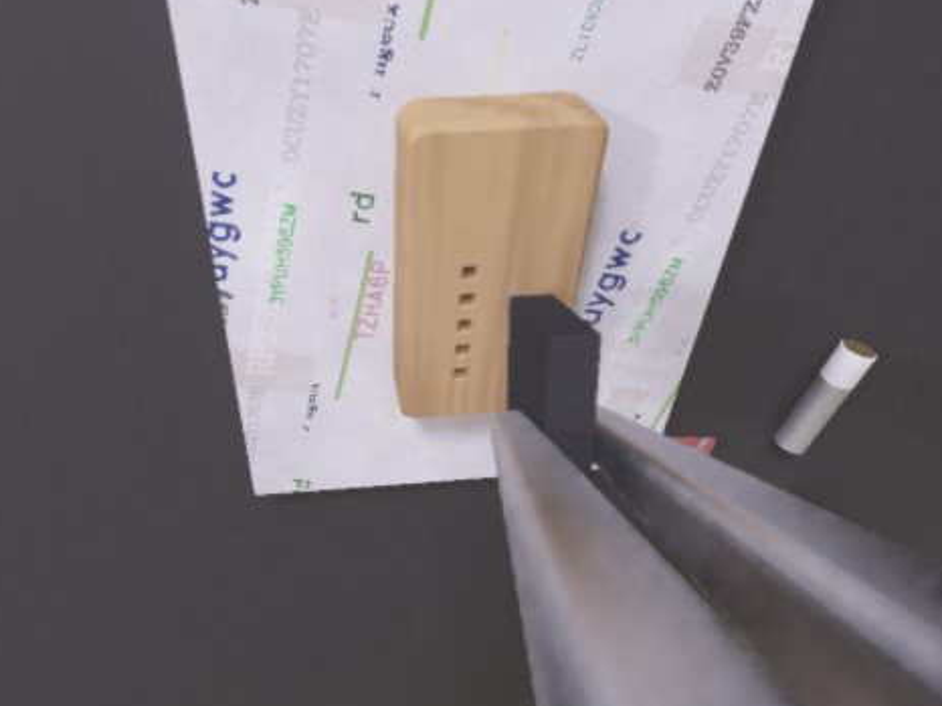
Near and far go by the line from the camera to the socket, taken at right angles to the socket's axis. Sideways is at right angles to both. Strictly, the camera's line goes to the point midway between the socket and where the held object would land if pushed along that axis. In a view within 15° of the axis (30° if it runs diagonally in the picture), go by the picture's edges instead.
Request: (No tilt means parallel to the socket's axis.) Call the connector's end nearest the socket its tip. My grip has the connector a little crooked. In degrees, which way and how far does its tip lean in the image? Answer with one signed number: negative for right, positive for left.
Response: 5.7°

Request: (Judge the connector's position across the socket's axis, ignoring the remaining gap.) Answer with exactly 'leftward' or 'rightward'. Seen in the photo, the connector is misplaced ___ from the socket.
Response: rightward

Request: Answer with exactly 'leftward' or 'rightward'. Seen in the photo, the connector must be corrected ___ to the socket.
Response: leftward

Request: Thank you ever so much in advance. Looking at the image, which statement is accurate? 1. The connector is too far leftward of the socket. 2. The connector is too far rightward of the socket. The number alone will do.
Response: 2

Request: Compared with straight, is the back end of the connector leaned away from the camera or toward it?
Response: Toward the camera

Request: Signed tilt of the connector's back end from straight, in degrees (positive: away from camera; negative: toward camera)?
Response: -18.0°
